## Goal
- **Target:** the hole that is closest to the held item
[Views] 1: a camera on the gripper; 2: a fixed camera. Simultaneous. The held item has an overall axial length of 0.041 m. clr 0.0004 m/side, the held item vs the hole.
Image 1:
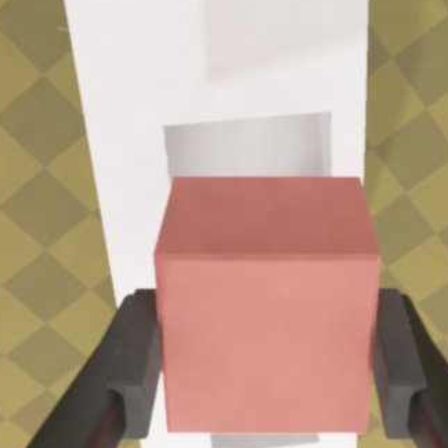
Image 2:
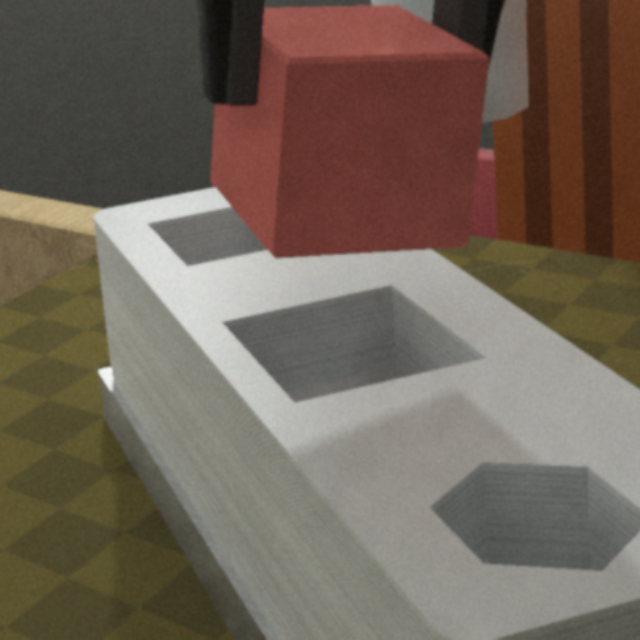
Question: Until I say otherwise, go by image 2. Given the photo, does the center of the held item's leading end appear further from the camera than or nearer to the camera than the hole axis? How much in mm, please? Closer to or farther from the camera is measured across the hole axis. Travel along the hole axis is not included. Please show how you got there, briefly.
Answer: Image 2: leading end at x=332, y=215, hole at x=347, y=339
Image 1: leading end at x=266, y=257, hole at x=252, y=195
Let g be the gap along the axis, d the offset away from image 2's camera, and s the offset to the right in image 2
s ≈ -1.3 mm
In image 2 it looks 25.5 mm out along the axis: 0.9 g + 0.43 d = 25.5
In image 1 it looks -0.4 mm across the axis (right is positive): -0.55 d - 0.83 s = -0.4
Solving: g = 27.0 mm, d = 2.7 mm
Answer: Further, 2.7 mm

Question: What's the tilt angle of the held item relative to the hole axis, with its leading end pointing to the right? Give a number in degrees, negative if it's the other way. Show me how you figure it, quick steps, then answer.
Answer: Leading end at x=332, y=215
30 mm back along its center line: x=343, y=79
If it were straight, that would be at x=322, y=78
The difference has a component of 21.7 px to the right
At about 4.97 px/mm, that's 21.7 / 4.97 = 4.4 mm
Its rear end leans asin(4.4 / 30) = 8° that way, so its leading end points to the left
Answer: -8

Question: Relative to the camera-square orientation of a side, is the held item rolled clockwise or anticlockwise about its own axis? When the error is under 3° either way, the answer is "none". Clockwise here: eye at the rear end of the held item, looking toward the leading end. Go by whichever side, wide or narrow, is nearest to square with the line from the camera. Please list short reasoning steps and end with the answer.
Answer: Across its leading end, its midline runs from x=243, y=220 to x=417, y=211
Square to the camera, that would run from x=239, y=206 to x=427, y=225
So it's rolled about 24° anticlockwise
Answer: Anticlockwise

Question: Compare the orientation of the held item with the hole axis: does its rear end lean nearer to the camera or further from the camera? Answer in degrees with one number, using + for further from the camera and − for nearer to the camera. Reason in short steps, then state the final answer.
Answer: If it were straight, the held item would be seen about 69° from end-on
It's seen about 69° from end-on
Its rear end leans 69 - 69 = 0°
Answer: 0

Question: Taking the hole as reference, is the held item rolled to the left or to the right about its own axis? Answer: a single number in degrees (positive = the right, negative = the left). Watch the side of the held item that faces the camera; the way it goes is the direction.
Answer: -3

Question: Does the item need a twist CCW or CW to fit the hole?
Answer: It needs a 3° twist CCW.
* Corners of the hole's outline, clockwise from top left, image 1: x=162, y=125, x=332, y=110, x=331, y=256, x=179, y=272
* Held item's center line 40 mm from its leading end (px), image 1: x=266, y=350
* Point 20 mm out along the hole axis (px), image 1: x=262, y=232
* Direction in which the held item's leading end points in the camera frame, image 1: [0.00, -0.50, 0.86]
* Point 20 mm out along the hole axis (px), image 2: x=340, y=251
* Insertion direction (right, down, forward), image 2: [0.11, 0.96, 0.24]
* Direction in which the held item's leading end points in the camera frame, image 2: [-0.03, 0.96, 0.28]
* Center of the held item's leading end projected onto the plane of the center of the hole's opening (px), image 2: x=340, y=333
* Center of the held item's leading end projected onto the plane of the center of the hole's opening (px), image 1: x=253, y=205

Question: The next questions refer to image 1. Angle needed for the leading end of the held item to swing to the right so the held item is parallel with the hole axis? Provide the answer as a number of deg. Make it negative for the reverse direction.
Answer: -6

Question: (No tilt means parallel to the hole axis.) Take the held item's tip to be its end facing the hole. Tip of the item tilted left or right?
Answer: Right
